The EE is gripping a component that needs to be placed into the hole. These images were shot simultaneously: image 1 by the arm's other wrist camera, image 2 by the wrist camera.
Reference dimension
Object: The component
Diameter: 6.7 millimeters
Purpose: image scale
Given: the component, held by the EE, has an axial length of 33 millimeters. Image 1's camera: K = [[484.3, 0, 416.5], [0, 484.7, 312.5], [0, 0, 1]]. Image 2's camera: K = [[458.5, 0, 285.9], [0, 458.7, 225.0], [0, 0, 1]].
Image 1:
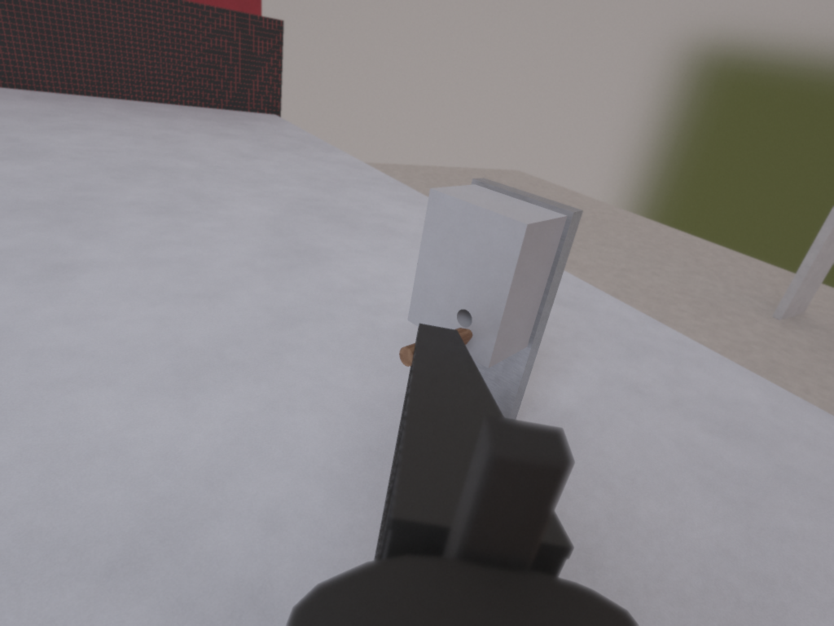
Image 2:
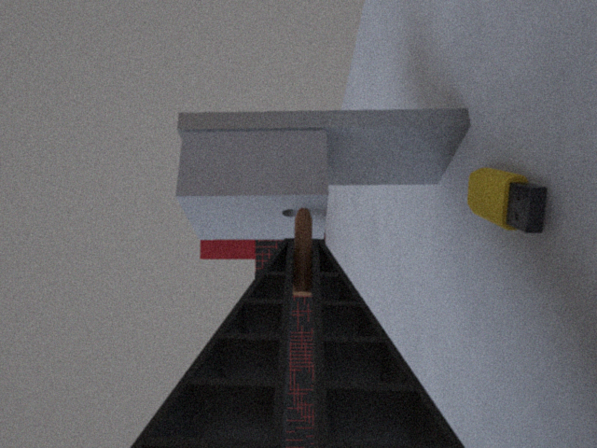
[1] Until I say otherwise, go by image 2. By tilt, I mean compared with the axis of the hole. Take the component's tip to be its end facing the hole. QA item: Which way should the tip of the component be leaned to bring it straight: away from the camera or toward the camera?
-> The tip should be leaned 2° away from the camera.

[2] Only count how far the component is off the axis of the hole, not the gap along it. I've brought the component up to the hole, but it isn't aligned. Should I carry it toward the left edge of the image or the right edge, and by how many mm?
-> The left edge, 5 mm

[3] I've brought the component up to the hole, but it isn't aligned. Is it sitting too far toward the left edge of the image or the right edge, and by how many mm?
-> The right edge, 5 mm

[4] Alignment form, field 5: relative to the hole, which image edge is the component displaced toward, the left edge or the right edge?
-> Right edge

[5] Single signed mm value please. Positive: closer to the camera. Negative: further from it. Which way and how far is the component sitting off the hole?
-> 4
